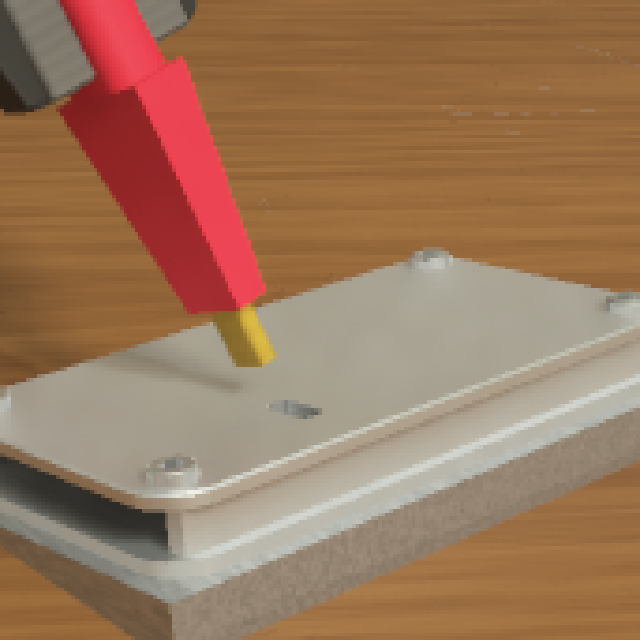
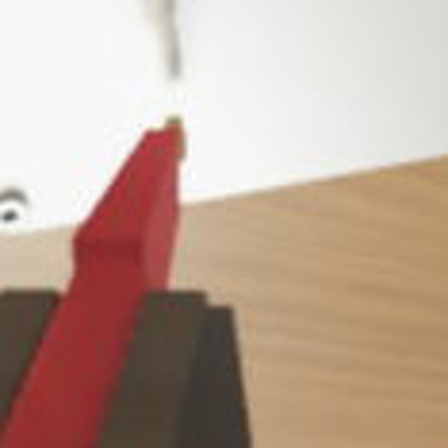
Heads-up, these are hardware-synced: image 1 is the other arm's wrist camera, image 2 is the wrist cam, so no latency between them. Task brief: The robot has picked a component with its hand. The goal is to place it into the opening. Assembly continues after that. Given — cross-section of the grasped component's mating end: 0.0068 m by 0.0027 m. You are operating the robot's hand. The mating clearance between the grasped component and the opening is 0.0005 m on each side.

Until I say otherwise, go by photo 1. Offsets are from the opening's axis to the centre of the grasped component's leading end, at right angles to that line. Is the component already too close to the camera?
No
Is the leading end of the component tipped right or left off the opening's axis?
Right
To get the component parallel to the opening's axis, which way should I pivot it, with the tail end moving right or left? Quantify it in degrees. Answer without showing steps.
Right, 21°
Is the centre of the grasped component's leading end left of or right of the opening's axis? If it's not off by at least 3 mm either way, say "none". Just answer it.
Left
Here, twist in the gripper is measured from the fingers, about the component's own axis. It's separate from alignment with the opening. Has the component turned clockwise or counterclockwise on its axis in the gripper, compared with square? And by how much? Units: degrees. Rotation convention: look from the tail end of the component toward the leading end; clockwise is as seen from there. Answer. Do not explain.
0°
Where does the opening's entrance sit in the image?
[294, 409]
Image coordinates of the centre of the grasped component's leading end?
[256, 361]
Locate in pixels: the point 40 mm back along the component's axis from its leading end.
[106, 60]
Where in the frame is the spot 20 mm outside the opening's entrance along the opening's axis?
[281, 249]
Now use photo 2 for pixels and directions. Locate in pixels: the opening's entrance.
[175, 144]
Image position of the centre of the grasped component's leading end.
[175, 134]
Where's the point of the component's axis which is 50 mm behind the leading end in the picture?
[77, 410]
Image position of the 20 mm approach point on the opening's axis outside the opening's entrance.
[191, 253]
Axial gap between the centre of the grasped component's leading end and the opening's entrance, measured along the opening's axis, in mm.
5 mm
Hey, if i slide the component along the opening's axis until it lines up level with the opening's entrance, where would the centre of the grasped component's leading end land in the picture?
[171, 110]
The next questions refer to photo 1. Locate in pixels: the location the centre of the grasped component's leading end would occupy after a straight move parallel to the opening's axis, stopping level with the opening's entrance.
[259, 398]
